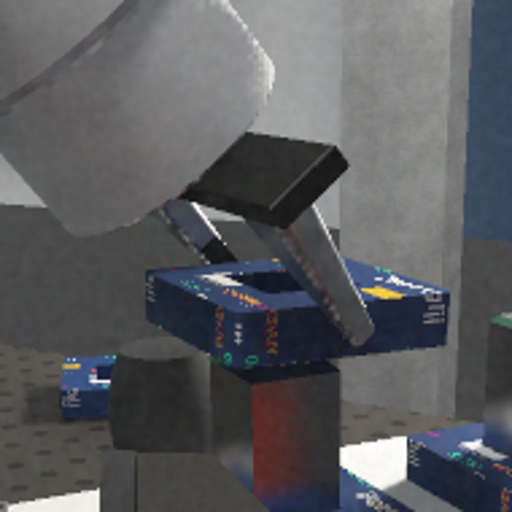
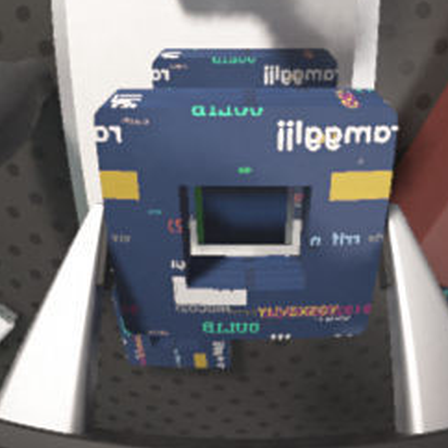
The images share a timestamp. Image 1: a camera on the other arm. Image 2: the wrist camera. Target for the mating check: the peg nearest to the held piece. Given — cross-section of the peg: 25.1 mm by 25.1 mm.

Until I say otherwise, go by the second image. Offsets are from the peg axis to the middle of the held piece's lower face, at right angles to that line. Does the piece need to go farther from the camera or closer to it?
Farther from the camera, by 4.2 mm.
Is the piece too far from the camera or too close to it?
Too close to the camera, by 4.2 mm.
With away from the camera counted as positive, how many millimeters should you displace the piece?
4.2 mm
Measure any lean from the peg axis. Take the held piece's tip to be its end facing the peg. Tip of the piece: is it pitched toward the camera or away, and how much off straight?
Away, 2°
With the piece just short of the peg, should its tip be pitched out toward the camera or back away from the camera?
Out toward the camera
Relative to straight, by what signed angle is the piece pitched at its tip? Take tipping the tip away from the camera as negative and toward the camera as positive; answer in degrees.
-2°
